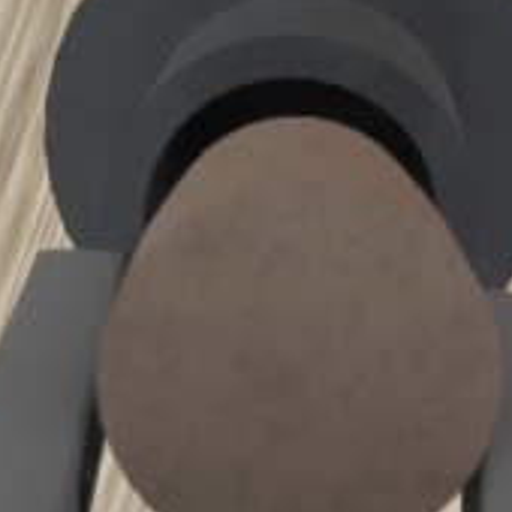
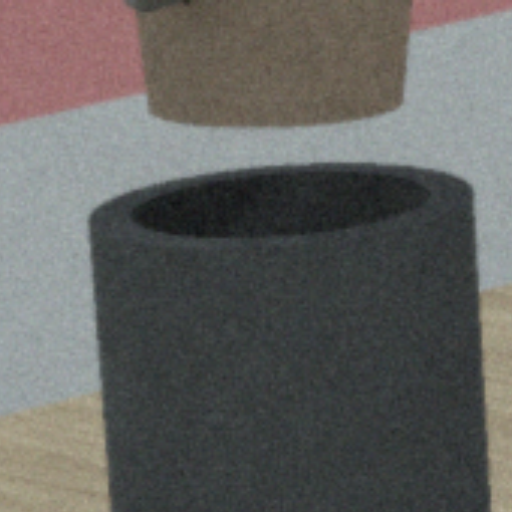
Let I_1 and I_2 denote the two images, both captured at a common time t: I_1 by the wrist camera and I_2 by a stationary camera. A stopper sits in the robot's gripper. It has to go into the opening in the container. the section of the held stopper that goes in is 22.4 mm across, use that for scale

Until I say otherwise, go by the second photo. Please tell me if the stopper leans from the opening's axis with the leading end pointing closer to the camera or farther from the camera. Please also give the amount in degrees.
closer, 1.3°
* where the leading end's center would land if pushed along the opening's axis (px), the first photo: (298, 220)
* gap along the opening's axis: 7.5 mm
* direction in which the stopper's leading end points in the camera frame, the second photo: [0.05, 0.95, 0.30]
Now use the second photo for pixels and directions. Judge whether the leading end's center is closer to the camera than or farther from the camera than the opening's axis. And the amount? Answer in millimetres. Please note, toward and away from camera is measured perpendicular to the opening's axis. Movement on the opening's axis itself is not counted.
farther, 0.6 mm
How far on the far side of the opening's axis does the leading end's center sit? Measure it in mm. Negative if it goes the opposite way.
0.6
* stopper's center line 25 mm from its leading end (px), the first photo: (300, 363)
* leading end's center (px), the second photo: (275, 106)
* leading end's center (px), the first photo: (295, 245)
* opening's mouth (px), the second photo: (280, 204)
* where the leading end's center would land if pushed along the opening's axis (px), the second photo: (282, 202)
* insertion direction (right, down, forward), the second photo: [0.09, 0.94, 0.32]
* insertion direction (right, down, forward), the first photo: [-0.02, -0.17, 0.98]
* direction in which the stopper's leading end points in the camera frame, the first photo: [-0.07, -0.19, 0.98]
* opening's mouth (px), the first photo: (291, 222)
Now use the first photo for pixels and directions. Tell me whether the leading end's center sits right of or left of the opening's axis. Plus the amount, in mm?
right, 0.6 mm
